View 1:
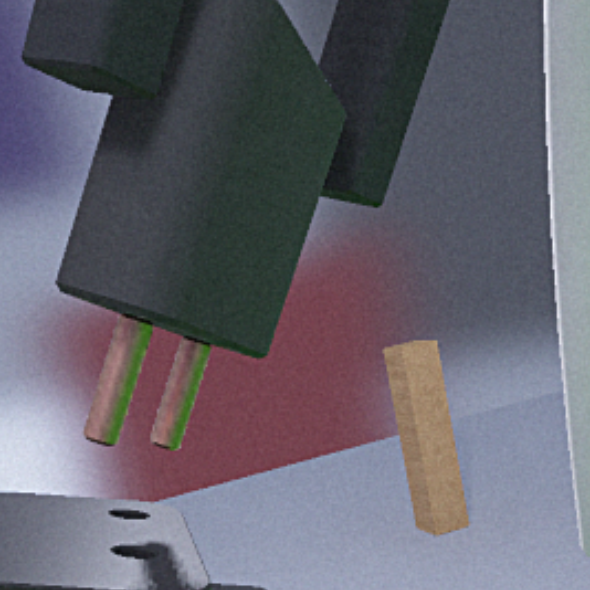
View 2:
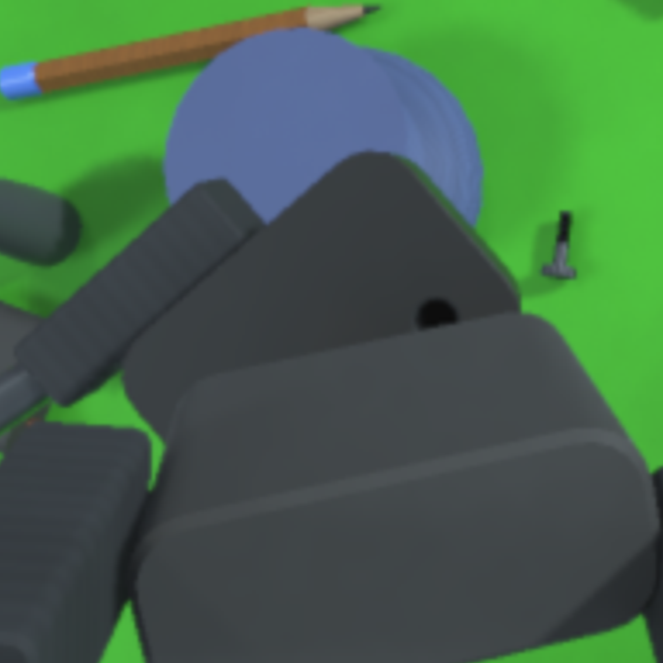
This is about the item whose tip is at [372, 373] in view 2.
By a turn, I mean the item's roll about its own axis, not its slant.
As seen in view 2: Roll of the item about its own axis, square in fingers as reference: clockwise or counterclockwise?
Counterclockwise

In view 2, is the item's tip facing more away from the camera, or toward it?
Away

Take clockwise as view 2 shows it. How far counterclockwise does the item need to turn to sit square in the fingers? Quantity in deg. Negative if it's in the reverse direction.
-15

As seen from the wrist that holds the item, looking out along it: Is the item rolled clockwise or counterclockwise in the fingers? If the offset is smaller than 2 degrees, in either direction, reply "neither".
Counterclockwise

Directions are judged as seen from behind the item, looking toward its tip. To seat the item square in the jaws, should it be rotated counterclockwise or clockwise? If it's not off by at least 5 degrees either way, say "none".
Clockwise
